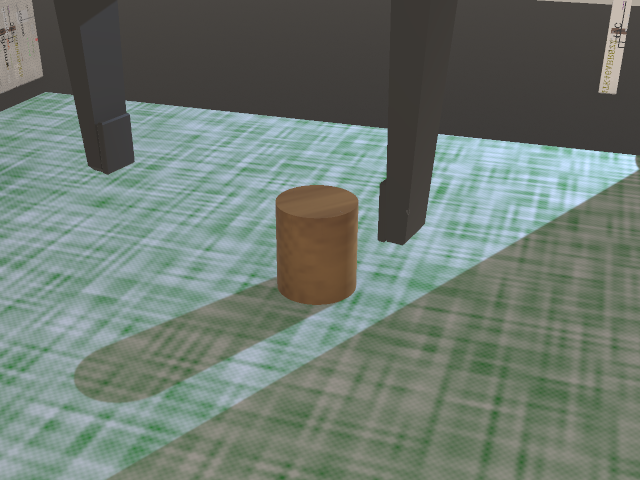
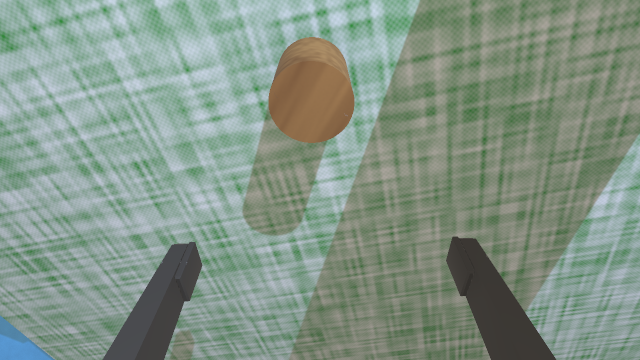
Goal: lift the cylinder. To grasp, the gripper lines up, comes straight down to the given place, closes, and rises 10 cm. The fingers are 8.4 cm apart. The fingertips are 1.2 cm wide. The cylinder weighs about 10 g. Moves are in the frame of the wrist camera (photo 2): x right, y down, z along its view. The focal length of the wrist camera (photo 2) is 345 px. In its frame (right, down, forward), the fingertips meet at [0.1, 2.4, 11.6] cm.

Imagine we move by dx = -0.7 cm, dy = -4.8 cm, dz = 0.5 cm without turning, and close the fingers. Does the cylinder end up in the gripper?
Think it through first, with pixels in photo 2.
Open fingertips: [184, 113] and [422, 107]
Their height above the table: 1.7 cm
Way in: clear.
The fingers overlap it by 1.3 cm from their tips.
Width at the pads: 2.6 cm
Once gripped, the pads press on it about 10° from head-on.
Weight: about 10 g
Center of mass: [312, 87], 0.8 cm horizontally from the middle of where it's gripped
The pads can hold that.
Answer: Yes

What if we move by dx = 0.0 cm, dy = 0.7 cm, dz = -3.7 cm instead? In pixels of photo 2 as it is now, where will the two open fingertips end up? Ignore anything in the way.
[143, 317] and [508, 310]

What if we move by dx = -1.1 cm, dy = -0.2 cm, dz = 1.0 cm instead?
[178, 242] and [407, 237]

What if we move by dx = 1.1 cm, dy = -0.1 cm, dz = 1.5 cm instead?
[243, 242] and [463, 238]

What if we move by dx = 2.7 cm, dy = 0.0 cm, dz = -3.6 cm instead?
[261, 285] and [622, 278]

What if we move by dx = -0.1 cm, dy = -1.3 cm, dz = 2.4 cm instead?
[218, 209] and [424, 205]

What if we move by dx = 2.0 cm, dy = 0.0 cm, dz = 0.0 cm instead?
[258, 253] and [508, 248]

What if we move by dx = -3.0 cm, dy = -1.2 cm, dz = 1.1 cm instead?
[128, 213] and [355, 209]
